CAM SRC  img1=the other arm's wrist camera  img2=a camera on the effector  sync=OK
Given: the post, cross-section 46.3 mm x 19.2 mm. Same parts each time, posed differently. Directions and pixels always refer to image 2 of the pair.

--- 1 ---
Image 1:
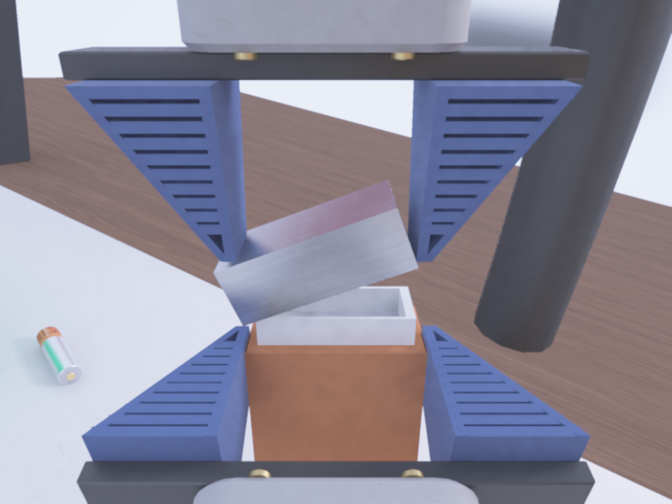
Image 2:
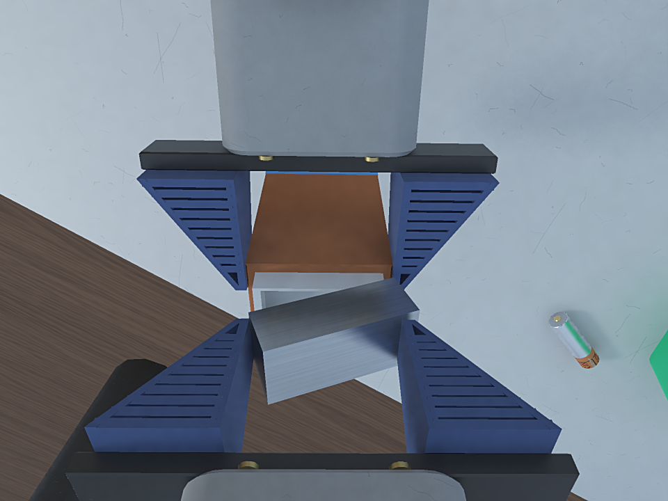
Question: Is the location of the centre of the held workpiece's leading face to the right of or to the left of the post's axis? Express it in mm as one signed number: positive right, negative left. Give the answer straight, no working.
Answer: 1.9

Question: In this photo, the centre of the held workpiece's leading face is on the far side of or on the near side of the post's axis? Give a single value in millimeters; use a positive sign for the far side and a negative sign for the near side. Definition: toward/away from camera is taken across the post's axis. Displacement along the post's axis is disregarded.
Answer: -5.5

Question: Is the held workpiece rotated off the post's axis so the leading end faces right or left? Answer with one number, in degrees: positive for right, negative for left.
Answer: -21

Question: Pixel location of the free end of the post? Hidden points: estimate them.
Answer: (318, 309)

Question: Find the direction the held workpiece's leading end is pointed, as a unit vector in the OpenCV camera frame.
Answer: [-0.36, -0.54, 0.76]

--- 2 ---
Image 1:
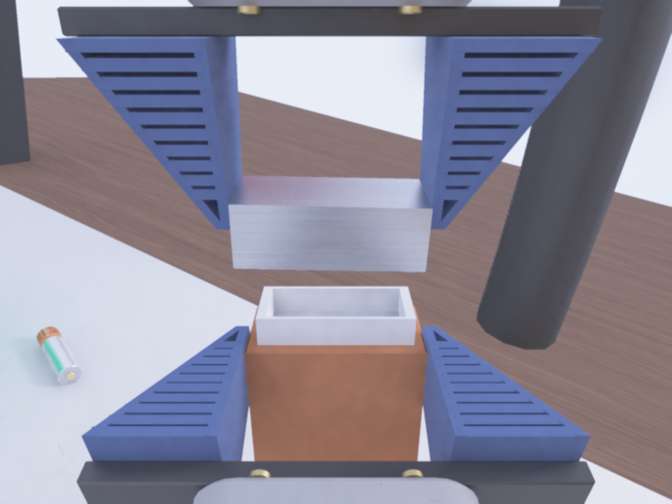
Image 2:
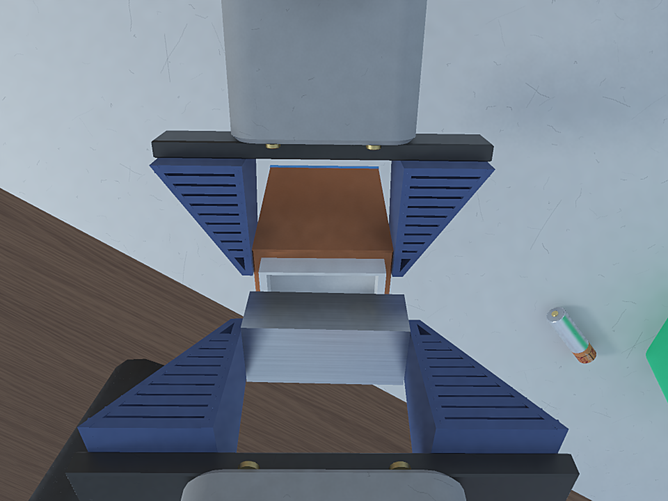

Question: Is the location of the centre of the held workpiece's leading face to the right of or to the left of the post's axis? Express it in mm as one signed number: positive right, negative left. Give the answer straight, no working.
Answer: 1.6

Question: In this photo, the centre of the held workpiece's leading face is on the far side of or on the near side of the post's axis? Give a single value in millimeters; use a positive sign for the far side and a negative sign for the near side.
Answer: -4.8

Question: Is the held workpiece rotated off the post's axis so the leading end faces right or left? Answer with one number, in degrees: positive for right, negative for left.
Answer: 1

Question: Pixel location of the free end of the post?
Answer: (322, 293)

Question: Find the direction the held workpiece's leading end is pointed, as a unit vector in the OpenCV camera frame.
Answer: [0.01, -0.55, 0.84]

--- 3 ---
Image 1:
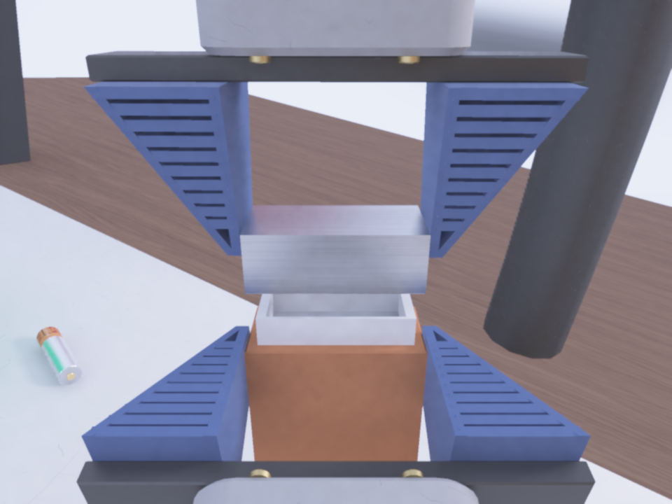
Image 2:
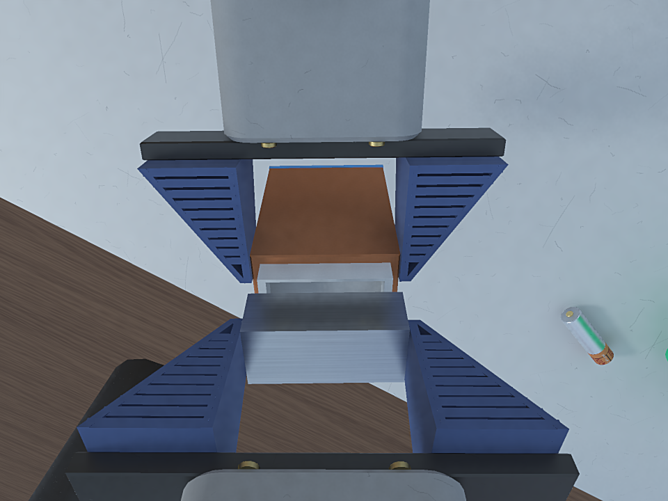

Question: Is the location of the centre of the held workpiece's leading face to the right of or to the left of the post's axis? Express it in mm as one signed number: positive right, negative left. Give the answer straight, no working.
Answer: 0.2

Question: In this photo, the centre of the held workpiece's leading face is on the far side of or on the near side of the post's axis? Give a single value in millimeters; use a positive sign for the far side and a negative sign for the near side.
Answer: -0.1

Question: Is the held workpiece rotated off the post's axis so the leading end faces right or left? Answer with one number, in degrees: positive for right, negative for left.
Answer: 0

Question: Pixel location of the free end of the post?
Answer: (325, 300)

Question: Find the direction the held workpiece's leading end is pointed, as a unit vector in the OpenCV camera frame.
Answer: [-0.01, -0.57, 0.82]

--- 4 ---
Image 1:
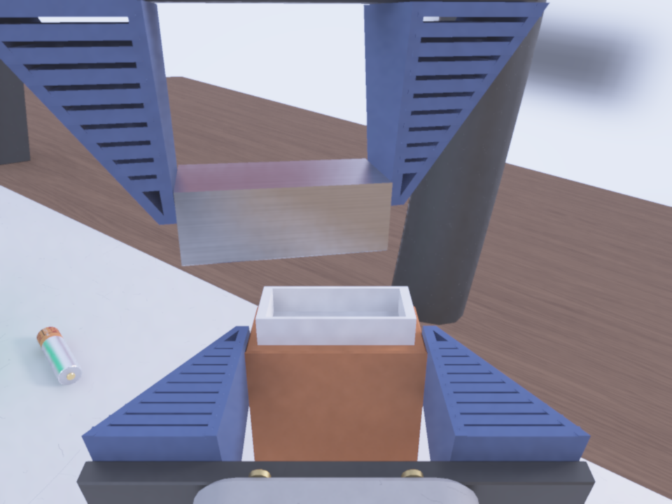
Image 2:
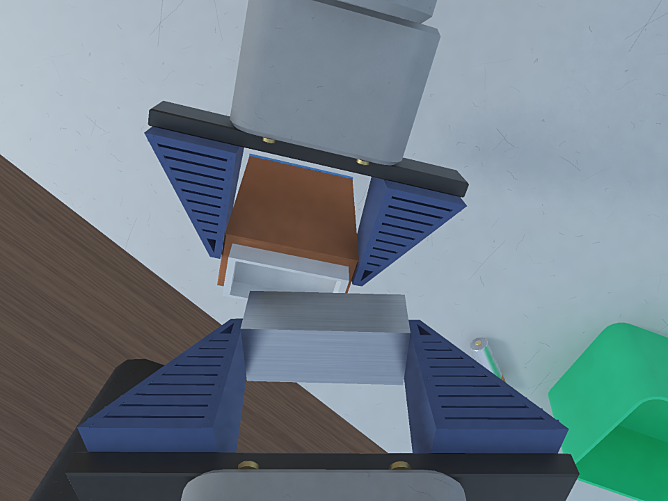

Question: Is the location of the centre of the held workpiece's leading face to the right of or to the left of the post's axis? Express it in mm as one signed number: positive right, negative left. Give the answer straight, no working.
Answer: 15.7

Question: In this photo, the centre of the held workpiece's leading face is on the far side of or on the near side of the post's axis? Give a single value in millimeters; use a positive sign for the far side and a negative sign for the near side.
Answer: -9.6

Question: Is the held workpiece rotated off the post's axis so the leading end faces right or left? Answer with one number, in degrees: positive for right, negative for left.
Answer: 2

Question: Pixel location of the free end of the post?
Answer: (285, 288)

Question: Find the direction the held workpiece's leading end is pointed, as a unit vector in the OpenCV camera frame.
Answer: [0.02, -0.57, 0.82]
